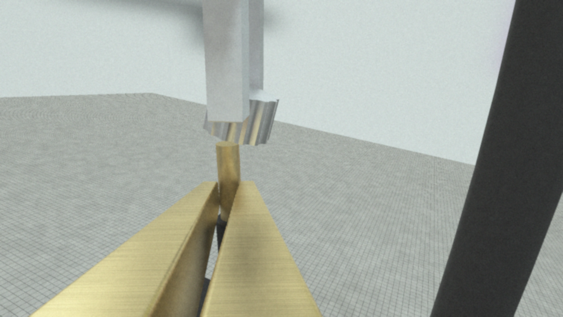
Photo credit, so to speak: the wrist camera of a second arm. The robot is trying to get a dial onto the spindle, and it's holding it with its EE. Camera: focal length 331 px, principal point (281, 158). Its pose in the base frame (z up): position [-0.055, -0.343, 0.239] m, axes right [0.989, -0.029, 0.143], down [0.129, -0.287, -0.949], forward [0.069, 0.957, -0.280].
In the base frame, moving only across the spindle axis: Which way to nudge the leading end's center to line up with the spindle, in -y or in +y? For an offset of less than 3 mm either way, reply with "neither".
+y

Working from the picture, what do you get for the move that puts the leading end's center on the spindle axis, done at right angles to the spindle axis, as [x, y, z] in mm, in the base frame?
[-4.3, 6.8, -0.6]

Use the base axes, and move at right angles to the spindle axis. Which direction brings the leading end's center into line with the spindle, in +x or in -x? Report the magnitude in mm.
-x, 4.3 mm

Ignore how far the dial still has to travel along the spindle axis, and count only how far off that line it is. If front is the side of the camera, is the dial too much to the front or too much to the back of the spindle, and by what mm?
Too much to the front, 7.3 mm.

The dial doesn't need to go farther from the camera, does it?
Yes, it does.

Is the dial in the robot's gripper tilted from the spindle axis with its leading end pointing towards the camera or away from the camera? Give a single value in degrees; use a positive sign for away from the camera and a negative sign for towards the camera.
6

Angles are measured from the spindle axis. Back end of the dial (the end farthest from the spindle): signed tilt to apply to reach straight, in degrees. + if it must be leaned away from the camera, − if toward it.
6°

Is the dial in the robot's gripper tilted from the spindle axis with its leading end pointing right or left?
left

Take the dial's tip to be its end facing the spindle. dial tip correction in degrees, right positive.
14
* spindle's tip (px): (227, 143)
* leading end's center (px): (236, 132)
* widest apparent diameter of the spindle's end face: 24 px
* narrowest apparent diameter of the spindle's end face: 6 px
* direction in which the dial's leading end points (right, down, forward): [-0.25, 0.90, 0.34]
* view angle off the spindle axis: 76 degrees
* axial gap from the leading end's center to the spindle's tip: 5.8 mm
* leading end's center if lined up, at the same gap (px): (226, 128)
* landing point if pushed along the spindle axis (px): (237, 148)
